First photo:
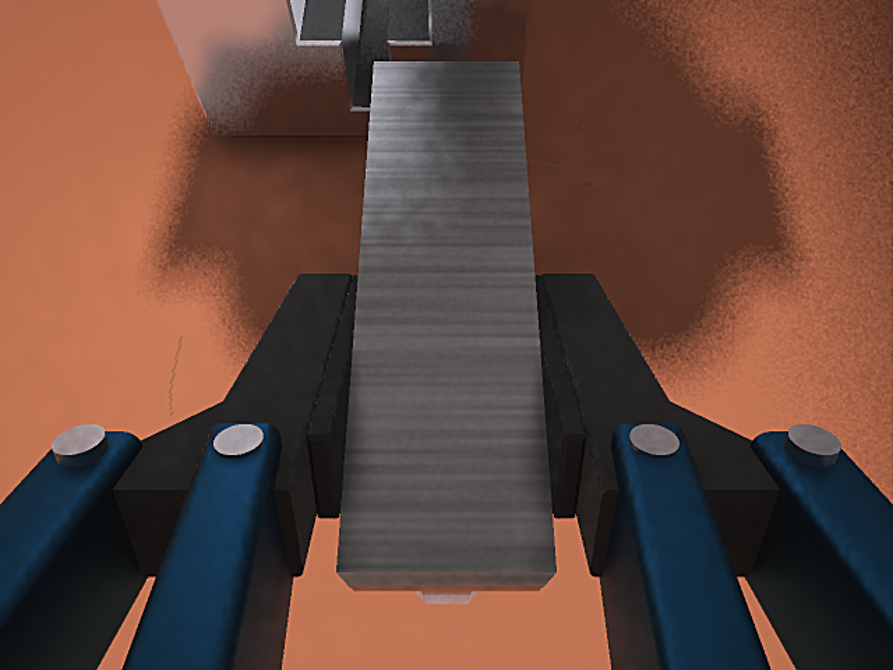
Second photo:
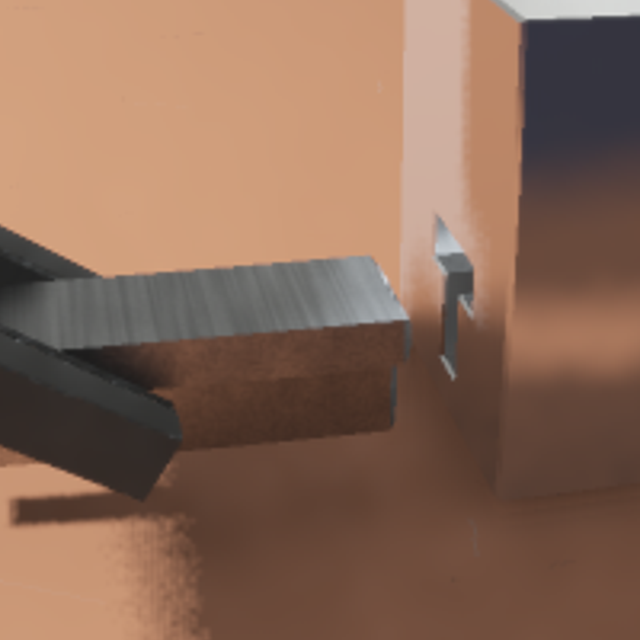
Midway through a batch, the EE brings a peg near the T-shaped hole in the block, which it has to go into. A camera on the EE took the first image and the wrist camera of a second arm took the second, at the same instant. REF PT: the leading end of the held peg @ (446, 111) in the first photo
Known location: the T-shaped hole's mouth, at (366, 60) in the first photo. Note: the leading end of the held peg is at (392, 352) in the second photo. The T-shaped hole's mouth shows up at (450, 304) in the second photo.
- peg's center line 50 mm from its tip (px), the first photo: (446, 360)
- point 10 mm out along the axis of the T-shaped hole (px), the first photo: (363, 97)
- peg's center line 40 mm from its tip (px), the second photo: (142, 375)
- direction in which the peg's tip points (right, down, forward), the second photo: [0.99, -0.08, 0.12]
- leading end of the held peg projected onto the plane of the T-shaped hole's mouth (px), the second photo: (475, 344)
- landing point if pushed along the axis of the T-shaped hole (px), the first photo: (446, 59)
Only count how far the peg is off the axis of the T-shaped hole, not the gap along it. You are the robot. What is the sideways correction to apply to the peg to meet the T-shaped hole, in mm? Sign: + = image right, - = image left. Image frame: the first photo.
-15.3 mm
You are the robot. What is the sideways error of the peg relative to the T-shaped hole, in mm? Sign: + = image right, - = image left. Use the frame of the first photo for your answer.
+15.3 mm
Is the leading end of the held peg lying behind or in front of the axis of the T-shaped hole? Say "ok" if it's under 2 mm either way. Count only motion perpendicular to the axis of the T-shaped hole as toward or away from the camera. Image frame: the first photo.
ok
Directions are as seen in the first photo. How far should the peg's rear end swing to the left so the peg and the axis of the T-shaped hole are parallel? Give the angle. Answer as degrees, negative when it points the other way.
0
